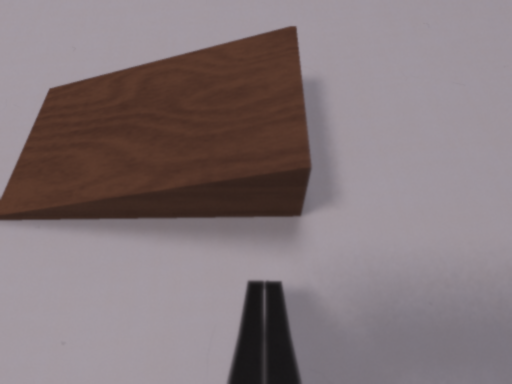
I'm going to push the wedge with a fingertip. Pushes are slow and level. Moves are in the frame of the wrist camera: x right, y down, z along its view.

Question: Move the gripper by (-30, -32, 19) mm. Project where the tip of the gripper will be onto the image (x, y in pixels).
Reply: (158, 172)

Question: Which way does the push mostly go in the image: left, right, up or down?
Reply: up

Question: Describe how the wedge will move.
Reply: It slides, and turns clockwise by about 15° (seen from above).

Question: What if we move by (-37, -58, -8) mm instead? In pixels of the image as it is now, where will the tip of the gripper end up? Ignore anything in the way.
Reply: (87, 35)

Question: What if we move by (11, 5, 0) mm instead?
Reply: (311, 326)
